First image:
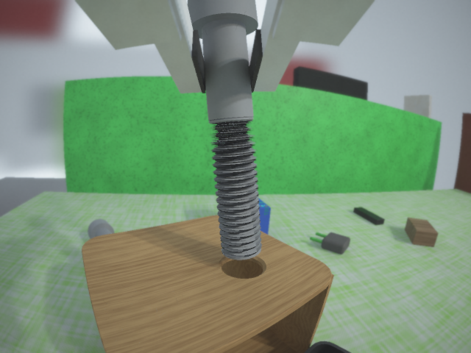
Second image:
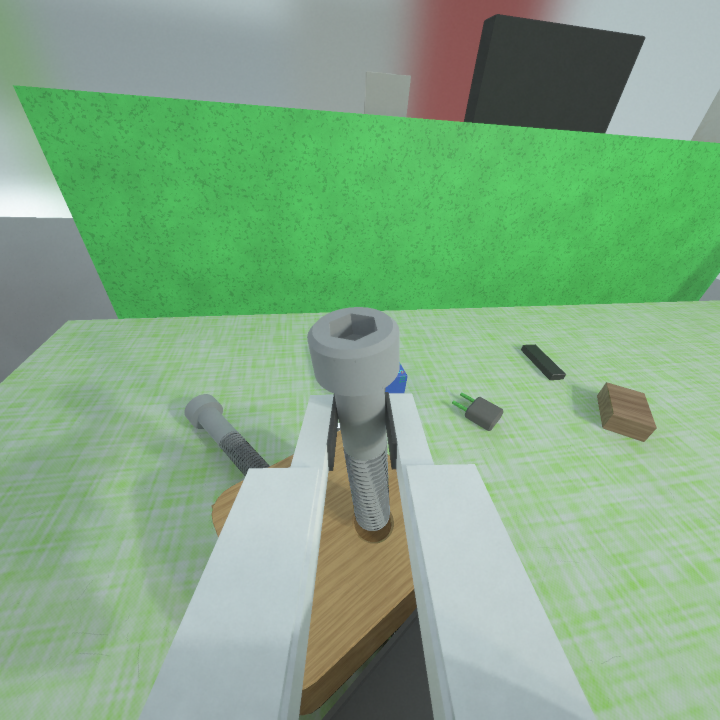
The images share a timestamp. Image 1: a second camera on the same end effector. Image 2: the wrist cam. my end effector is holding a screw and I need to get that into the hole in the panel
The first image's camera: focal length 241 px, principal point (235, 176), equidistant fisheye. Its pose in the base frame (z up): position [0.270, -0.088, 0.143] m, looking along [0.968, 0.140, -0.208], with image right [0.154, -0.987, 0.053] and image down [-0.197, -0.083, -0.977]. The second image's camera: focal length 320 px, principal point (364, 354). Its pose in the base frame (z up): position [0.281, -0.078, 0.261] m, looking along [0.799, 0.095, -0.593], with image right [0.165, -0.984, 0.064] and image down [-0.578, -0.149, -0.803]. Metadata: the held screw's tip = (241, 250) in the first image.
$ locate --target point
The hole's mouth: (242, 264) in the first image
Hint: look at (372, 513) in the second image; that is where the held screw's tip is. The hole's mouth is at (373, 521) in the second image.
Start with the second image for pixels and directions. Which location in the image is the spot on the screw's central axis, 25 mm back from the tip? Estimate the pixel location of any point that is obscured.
(369, 488)
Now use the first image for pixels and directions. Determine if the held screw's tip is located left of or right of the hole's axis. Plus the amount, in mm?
1 mm left
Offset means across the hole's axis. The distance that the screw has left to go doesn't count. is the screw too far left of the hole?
yes
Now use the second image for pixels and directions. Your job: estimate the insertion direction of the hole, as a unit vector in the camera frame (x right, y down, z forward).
[-0.06, 0.80, 0.59]
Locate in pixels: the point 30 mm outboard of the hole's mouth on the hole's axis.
(377, 492)
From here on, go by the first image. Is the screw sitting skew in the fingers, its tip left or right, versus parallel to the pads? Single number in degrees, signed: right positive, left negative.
4
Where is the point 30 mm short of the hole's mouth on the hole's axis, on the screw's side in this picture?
(246, 209)
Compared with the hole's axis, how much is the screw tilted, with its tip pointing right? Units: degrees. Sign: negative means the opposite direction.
8
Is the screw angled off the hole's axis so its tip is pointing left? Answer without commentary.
No
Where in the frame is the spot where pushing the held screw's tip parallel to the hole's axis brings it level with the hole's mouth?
(240, 264)
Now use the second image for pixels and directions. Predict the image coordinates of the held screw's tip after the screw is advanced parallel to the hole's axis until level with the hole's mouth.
(371, 521)
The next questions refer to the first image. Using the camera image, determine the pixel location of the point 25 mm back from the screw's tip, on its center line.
(237, 202)
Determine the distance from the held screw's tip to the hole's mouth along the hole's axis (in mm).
8
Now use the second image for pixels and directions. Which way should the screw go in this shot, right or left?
It should go right.
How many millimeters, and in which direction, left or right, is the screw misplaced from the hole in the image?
1 mm, left
